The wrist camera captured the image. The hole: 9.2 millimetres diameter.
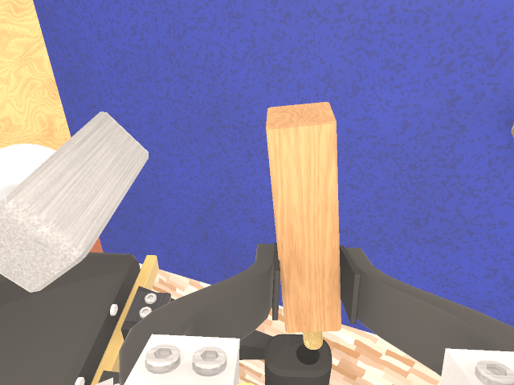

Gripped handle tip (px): [313, 341]
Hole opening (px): [308, 353]
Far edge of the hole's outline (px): [309, 343]
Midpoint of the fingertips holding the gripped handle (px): [307, 264]
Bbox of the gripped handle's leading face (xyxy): [303, 333, 322, 350]
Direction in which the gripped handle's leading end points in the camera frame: [0.11, 0.85, 0.51]
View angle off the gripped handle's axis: 36.5°
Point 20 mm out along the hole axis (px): [310, 321]
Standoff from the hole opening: 3 mm
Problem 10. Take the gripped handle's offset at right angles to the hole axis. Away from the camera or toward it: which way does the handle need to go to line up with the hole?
toward
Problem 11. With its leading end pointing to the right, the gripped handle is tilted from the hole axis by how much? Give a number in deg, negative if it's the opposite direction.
5.8
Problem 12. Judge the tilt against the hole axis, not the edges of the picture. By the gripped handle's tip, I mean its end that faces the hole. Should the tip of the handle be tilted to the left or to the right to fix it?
The tip should be tilted to the left.
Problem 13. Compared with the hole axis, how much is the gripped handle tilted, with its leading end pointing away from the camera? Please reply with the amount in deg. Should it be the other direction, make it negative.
-1.2
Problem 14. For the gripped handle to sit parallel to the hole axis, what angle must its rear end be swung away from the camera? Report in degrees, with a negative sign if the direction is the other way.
-1.2
